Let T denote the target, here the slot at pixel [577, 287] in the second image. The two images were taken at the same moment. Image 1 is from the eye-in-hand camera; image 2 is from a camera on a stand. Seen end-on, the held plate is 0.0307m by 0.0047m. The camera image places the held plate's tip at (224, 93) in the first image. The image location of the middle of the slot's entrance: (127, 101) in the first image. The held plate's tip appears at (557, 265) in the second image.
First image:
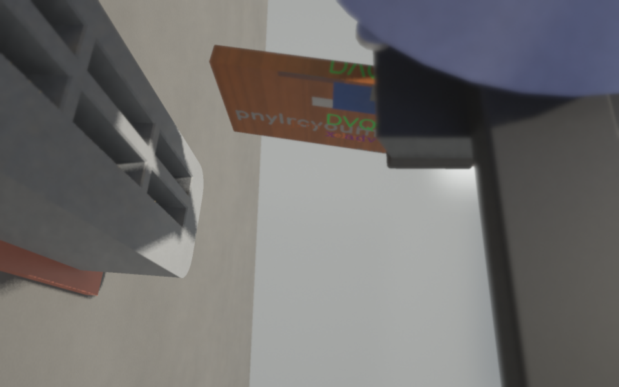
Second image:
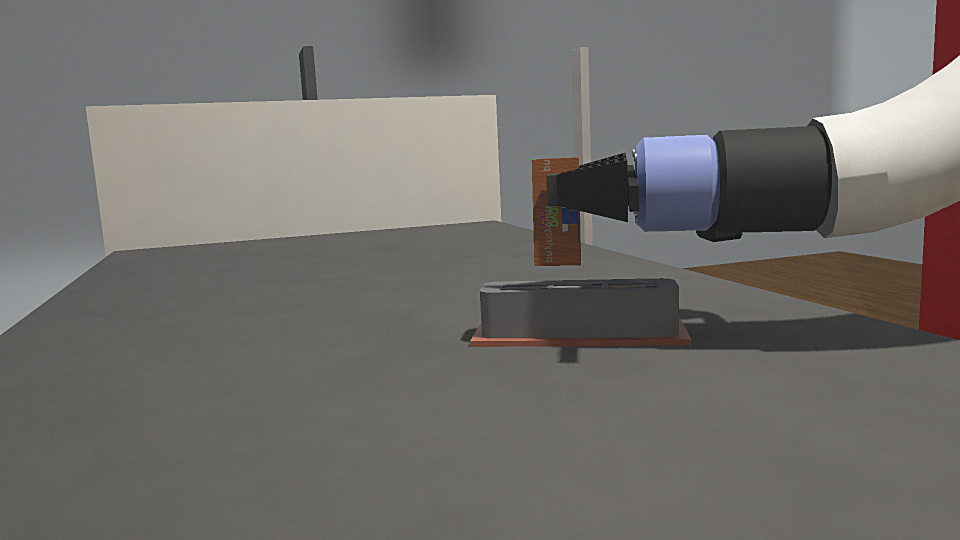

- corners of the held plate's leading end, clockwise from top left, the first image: (213, 44), (237, 117), (233, 131), (208, 61)
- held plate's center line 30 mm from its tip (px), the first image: (343, 109)
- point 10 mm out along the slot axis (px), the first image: (172, 103)
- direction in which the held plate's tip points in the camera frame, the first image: [-0.98, -0.15, 0.09]
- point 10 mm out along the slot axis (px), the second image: (577, 273)
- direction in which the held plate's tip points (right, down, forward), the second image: [0.03, 1.00, 0.08]
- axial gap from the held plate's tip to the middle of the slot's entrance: 17.5 mm
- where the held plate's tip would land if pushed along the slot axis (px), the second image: (558, 291)
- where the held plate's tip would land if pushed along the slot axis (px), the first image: (155, 89)

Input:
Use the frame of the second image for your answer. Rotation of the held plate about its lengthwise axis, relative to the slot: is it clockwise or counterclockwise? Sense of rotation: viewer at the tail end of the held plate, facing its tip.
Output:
clockwise

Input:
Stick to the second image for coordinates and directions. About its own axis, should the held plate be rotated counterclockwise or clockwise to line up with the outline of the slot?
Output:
counterclockwise

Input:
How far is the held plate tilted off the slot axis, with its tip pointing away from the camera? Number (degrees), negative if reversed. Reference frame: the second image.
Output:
-5

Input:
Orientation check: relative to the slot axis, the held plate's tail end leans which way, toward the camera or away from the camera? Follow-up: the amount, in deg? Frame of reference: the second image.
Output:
away, 5°

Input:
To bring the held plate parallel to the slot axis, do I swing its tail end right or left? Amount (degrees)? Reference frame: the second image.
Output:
0°

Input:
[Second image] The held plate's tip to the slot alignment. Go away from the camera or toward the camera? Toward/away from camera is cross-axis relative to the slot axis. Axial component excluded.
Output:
away

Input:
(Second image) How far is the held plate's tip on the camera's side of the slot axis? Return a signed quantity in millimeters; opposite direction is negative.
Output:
+10.5

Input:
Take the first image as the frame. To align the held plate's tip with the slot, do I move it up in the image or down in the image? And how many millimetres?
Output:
down, 3.1 mm

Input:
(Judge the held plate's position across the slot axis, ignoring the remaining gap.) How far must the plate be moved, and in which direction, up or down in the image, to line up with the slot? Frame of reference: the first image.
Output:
3.1 mm down

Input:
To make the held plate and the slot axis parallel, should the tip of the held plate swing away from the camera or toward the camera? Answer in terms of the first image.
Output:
toward

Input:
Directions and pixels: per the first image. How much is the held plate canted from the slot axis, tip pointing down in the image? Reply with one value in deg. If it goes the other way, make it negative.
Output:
-5

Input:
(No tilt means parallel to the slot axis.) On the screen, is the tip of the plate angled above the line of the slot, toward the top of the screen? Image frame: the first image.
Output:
Yes
